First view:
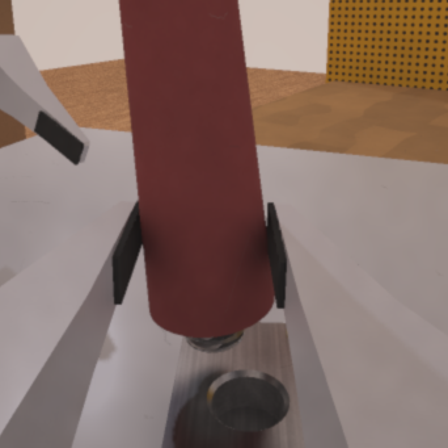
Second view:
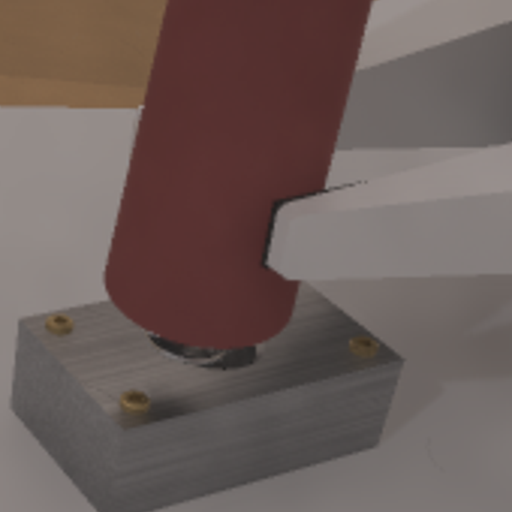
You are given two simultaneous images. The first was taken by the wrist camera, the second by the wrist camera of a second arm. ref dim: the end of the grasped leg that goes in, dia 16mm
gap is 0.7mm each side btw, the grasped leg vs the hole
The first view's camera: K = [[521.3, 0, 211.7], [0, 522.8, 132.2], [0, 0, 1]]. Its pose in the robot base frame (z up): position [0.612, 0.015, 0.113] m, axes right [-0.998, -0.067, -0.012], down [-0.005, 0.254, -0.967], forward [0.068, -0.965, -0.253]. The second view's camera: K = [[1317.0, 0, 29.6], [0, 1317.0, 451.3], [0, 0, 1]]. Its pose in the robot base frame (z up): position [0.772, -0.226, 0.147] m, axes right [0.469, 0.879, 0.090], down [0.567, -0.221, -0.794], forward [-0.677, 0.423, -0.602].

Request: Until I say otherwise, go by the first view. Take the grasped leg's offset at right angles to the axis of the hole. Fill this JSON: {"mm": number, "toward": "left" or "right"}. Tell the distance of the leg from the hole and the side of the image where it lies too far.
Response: {"mm": 8.0, "toward": "left"}

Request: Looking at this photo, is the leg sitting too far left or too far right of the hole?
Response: It's sitting too far left.

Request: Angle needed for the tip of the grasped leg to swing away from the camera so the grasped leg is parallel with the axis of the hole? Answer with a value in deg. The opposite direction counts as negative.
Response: 1

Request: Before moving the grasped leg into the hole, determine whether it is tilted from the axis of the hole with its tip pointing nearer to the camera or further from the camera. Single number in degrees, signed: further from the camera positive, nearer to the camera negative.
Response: -1

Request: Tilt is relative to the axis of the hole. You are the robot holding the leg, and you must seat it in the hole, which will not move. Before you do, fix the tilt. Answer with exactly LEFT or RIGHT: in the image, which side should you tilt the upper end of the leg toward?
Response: RIGHT

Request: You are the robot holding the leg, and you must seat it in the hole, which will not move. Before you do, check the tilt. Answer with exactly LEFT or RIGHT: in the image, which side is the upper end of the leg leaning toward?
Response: LEFT

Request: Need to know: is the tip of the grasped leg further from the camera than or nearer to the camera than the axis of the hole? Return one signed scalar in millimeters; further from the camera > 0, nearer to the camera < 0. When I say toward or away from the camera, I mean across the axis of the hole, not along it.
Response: 12.8

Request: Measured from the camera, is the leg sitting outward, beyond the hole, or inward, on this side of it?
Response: Outward

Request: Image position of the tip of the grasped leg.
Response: (215, 334)

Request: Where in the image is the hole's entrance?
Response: (248, 398)

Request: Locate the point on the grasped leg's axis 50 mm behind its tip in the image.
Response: (195, 148)

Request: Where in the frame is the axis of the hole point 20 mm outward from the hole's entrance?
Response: (248, 324)

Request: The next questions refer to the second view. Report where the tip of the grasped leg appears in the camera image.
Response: (186, 338)

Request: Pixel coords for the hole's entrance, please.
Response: (210, 339)

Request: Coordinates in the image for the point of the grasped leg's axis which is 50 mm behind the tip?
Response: (252, 68)

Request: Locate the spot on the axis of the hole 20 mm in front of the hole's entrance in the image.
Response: (230, 243)

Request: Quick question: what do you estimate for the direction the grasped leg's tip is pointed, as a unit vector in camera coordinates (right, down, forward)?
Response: [-0.11, 0.74, 0.67]

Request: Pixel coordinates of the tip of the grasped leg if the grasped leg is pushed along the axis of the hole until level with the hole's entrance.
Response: (179, 377)

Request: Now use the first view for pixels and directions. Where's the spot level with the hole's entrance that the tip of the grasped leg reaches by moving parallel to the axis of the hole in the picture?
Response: (216, 361)

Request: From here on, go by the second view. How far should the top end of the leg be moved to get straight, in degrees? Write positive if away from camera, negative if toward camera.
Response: +5°

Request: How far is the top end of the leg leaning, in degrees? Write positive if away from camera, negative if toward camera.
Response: -5°
